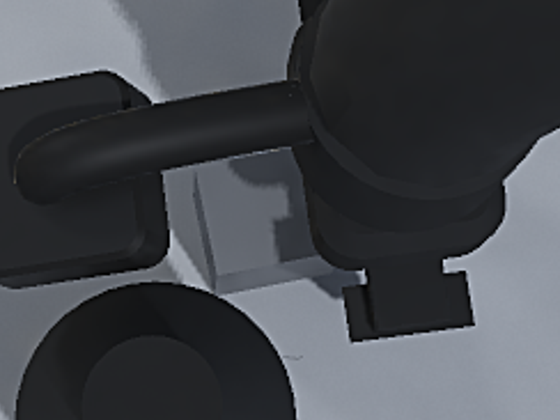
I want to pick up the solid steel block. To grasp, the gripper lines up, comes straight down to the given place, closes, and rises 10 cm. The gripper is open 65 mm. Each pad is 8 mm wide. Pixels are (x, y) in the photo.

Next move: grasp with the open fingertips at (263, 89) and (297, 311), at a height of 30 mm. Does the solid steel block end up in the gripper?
Yes.
